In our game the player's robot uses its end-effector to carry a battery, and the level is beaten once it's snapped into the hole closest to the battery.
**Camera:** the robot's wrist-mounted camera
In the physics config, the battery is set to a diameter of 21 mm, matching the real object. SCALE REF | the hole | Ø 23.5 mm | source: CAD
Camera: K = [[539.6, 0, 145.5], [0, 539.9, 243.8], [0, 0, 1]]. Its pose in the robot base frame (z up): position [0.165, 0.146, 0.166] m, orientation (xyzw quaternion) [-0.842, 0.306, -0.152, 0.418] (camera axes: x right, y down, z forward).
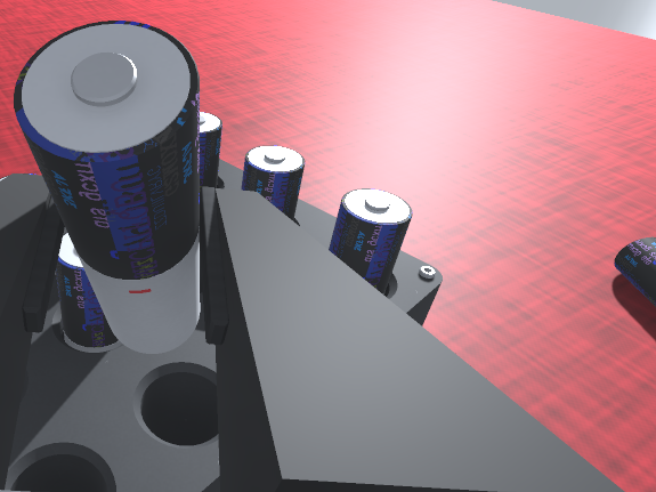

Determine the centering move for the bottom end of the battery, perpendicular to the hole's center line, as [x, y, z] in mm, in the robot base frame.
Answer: [7.3, -4.6, 0.0]
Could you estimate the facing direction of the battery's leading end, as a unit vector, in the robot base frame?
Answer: [0.34, 0.27, -0.90]
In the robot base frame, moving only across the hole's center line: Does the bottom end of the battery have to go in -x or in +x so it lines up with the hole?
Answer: +x
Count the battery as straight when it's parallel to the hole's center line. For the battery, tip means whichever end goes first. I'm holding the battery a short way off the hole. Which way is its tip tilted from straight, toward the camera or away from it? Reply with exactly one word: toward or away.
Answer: away
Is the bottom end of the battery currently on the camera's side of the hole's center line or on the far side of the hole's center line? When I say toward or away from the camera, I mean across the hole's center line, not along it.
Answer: camera's side
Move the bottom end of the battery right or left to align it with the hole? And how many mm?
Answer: 8.5 mm right
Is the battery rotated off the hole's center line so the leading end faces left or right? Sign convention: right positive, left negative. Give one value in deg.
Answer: 3
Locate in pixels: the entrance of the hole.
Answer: (184, 402)
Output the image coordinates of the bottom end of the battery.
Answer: (153, 308)
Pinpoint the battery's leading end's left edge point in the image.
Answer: (107, 307)
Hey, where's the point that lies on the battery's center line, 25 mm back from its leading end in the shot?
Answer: (142, 260)
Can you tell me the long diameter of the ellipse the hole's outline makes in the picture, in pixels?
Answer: 88
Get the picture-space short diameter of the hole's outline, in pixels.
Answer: 73
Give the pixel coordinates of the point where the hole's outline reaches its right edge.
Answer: (228, 404)
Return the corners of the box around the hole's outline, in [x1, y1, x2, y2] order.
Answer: [140, 367, 228, 441]
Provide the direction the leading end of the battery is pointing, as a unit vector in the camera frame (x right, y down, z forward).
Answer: [0.09, 0.46, 0.88]
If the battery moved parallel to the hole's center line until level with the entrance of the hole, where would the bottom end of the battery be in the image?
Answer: (152, 405)
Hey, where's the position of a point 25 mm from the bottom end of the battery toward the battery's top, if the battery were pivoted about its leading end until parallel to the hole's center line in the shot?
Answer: (154, 217)
